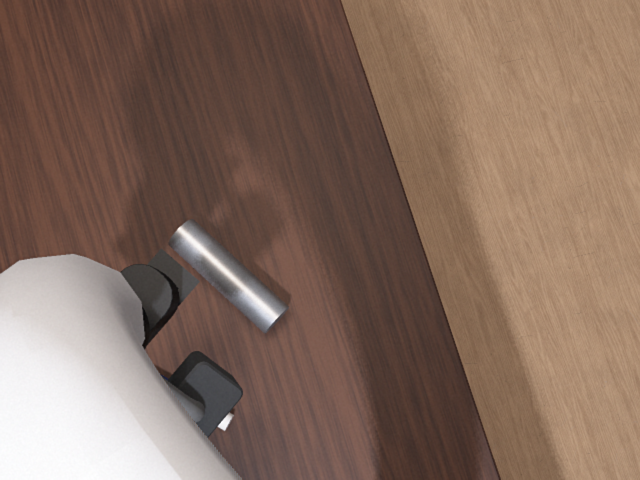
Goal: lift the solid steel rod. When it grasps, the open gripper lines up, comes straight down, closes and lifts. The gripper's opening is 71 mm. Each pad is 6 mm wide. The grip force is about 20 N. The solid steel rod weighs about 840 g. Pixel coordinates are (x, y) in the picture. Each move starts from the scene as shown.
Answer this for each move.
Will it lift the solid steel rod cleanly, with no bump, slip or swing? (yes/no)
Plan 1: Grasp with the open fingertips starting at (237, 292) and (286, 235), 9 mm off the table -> no
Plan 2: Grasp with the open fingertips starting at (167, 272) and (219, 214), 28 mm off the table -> no
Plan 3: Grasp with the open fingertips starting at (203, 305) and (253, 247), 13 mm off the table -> yes
